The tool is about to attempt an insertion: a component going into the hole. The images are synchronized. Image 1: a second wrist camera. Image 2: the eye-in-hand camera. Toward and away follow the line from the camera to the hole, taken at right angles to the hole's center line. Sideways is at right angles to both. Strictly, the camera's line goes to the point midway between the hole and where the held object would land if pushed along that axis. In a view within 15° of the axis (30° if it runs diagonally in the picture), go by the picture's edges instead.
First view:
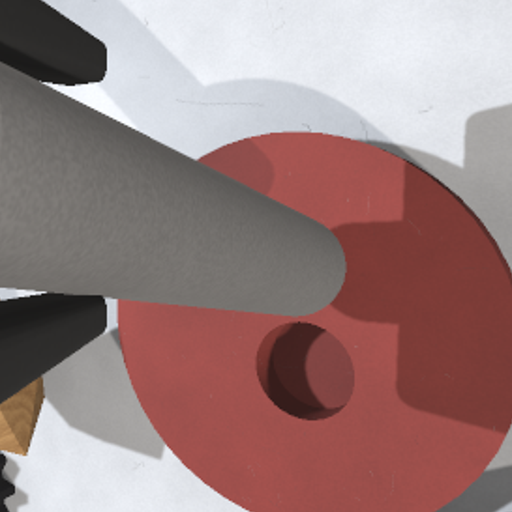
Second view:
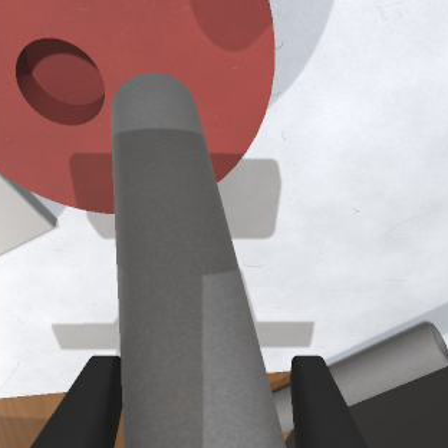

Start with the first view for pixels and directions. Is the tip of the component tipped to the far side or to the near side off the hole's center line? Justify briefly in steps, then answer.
Tip at (292, 265)
50 mm back along its center line: (210, 241)
If it were straight, that would be at (208, 279)
The difference has a component of 16.4 px to the near side
At about 4.84 px/mm, that's 16.4 / 4.84 = 3.4 mm
Its rear end leans asin(3.4 / 50) = 4° that way, so its tip points to the far side
=> Far side

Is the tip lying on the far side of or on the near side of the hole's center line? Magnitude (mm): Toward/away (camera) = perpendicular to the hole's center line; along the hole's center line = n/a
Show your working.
The first view: tip at (292, 265), hole at (303, 370)
The second view: tip at (155, 117), hole at (61, 84)
Let g be the gap along the axis, d the offset away from the first view's camera, and s the offset downward in the first view
s ≈ -25.5 mm
In the first view it looks -12.6 mm out along the axis: 0.35 g + 0.92 d + 0.17 s = -12.6
In the second view it looks -5.3 mm out along the axis: 0.48 g - 0.41 d + 0.78 s = -5.3
Solving: g = 17.1 mm, d = -15.5 mm
=> Near side, 15.5 mm

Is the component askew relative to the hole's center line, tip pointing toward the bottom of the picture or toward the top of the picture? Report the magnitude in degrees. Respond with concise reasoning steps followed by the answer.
Tip at (292, 265)
50 mm back along its center line: (210, 241)
If it were straight, that would be at (208, 279)
The difference has a component of 34.0 px toward the top of the picture
At about 5.26 px/mm, that's 34.0 / 5.26 = 6.5 mm
Its rear end leans asin(6.5 / 50) = 7° that way, so its tip points toward the bottom of the picture
=> Down, 7°
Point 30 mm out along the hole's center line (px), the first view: (263, 393)
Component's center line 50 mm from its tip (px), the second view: (171, 224)
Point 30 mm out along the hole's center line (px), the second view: (40, 135)
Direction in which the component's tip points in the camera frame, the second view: [-0.18, -0.77, 0.61]
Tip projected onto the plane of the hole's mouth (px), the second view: (159, 90)
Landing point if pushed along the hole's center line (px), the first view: (312, 261)
